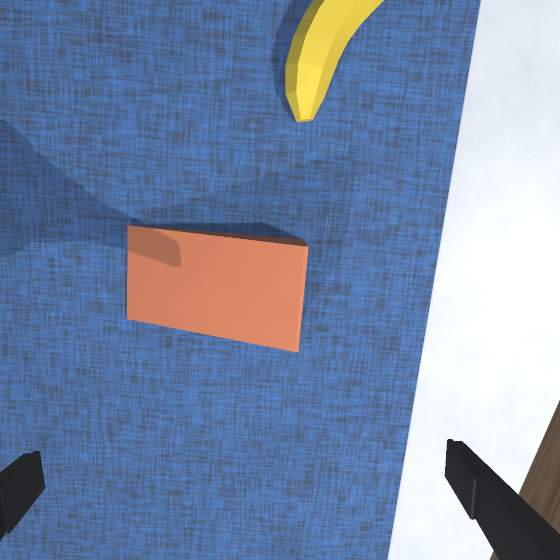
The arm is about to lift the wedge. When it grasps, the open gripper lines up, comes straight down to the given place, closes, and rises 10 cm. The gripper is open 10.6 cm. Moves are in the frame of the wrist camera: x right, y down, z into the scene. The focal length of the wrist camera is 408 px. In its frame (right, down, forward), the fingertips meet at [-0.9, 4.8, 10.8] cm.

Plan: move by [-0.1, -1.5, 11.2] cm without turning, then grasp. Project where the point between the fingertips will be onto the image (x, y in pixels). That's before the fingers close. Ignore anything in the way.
[261, 342]

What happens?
The fingers miss it, and close on air.

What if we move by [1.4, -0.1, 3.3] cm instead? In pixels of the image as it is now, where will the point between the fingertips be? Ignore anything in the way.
[294, 417]
